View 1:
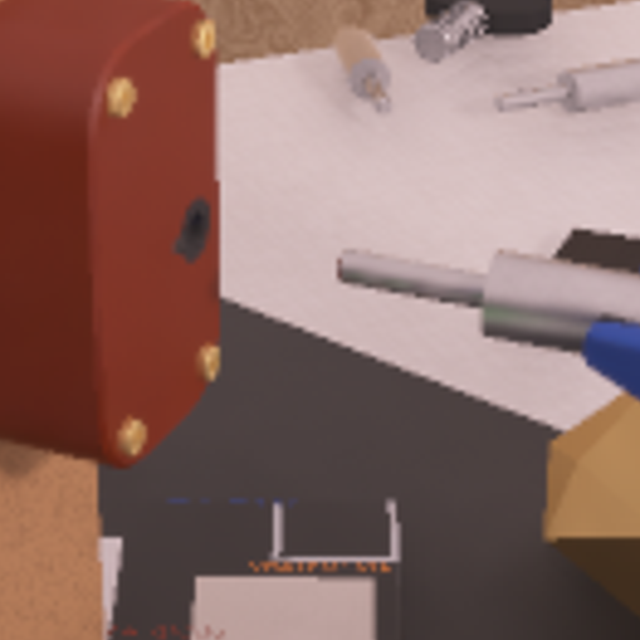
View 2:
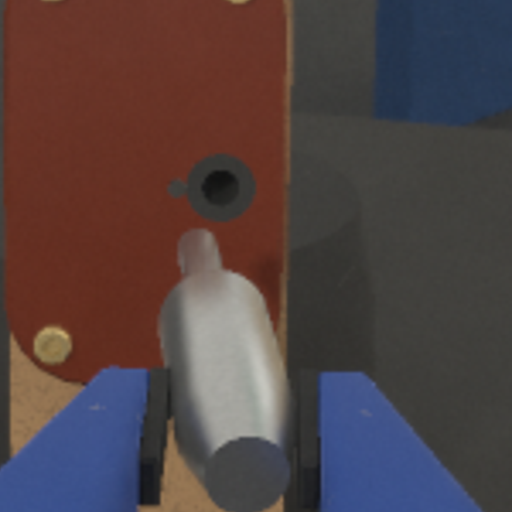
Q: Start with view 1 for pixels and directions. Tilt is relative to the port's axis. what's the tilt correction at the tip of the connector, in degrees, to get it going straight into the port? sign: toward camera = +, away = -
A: -6°
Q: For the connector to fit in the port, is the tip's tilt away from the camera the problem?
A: No
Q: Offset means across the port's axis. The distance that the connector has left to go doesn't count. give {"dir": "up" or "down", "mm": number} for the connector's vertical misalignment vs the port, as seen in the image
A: {"dir": "down", "mm": 0.9}
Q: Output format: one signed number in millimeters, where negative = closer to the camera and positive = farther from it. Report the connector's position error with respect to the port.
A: -2.5
